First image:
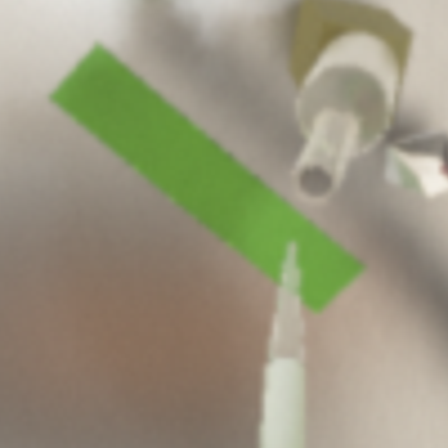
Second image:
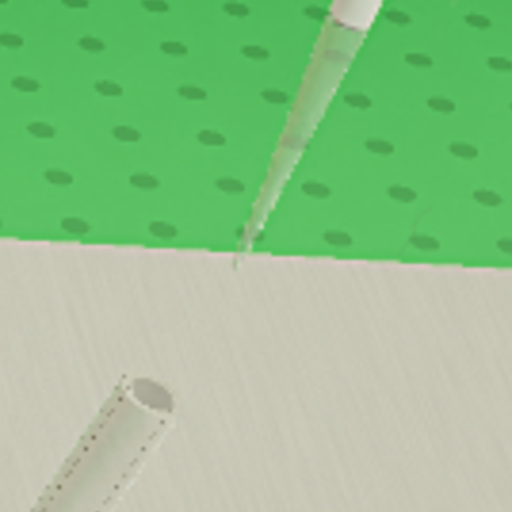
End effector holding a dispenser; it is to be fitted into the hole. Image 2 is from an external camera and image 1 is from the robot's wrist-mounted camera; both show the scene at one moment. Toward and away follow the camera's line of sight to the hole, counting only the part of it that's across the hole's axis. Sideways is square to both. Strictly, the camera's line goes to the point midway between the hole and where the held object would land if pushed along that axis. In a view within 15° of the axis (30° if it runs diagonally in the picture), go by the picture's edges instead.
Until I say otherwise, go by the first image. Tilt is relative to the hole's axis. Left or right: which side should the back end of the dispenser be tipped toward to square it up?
Left

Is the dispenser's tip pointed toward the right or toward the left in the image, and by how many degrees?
Toward the left, 9°

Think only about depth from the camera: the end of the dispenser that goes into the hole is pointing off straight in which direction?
Toward the camera

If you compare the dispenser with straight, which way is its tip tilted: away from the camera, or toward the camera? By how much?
Toward the camera, 3 degrees

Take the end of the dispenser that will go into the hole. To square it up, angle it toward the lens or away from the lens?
Away from the lens

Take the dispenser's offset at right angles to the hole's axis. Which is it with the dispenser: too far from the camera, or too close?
Too far from the camera, 6 mm.

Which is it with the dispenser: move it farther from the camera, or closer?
Move it closer to the camera, 6 mm.
